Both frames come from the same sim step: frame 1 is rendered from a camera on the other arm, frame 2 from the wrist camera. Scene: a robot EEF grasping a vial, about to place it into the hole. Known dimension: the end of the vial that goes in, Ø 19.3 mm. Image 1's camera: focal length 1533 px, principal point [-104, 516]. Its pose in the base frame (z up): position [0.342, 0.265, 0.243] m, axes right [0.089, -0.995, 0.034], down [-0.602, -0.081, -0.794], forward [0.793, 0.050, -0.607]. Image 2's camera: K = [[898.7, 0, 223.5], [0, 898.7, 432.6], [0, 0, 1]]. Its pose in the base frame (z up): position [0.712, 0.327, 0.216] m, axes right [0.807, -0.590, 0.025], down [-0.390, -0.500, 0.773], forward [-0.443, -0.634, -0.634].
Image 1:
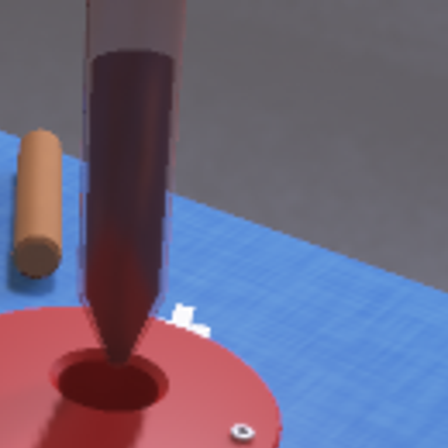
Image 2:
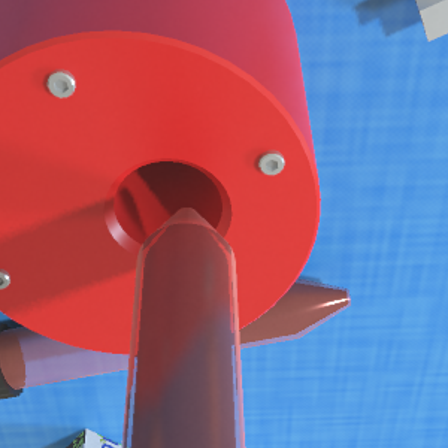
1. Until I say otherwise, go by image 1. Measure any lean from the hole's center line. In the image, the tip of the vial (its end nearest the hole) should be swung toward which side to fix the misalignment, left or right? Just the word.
left
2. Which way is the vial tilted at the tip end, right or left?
Right
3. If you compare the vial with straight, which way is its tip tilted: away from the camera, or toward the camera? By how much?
Toward the camera, 2 degrees
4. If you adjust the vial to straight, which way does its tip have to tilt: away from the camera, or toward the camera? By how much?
Away from the camera, 2 degrees
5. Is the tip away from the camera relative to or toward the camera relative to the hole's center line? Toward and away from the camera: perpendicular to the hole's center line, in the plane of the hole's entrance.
Away
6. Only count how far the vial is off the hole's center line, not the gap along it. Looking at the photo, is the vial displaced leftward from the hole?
No
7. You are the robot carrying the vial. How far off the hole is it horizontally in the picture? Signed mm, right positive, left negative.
+1.5 mm
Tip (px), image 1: [117, 362]
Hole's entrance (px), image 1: [109, 378]
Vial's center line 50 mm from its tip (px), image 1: [128, 148]
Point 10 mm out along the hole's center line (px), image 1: [114, 340]
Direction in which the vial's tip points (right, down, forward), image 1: [0.04, 0.83, 0.56]
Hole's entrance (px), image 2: [168, 213]
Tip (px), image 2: [187, 217]
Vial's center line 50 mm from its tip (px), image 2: [184, 378]
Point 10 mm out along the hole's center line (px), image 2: [167, 244]
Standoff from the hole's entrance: 2.1 mm
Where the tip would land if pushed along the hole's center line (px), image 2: [187, 211]
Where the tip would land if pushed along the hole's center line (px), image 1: [116, 371]
